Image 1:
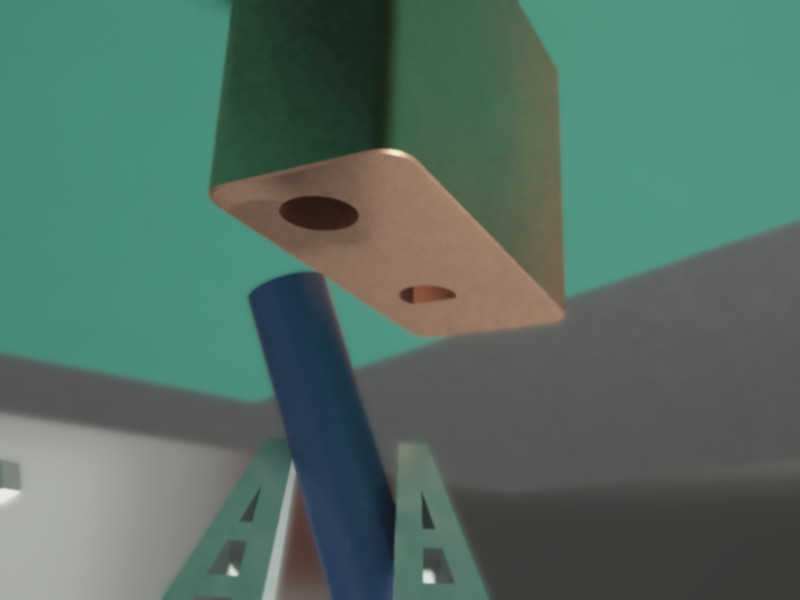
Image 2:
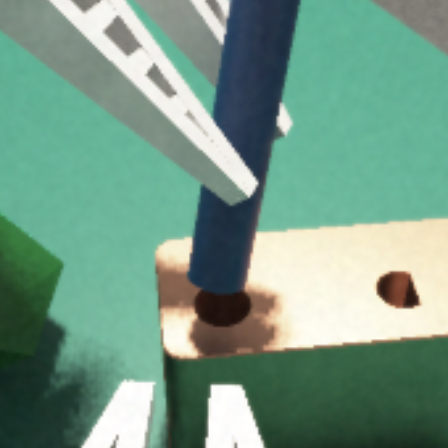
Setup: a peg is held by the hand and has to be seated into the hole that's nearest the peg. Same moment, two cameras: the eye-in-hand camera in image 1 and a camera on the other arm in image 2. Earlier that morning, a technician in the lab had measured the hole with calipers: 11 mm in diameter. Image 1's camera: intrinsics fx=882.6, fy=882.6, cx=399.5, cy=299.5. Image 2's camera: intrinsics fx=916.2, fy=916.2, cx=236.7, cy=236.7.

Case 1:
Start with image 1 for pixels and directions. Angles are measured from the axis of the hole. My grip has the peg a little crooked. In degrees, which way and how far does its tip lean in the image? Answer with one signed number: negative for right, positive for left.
20°

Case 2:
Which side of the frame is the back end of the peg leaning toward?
Right

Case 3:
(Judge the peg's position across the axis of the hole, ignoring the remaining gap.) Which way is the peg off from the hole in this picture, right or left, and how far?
Left, 3.5 mm

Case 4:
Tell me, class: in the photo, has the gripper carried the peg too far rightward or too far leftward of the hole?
It has carried it too far leftward.

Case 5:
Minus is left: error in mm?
-3.5 mm

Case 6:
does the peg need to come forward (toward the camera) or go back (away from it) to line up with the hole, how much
forward, 0.9 mm

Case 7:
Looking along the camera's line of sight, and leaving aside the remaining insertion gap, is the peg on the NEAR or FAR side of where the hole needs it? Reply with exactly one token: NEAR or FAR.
FAR
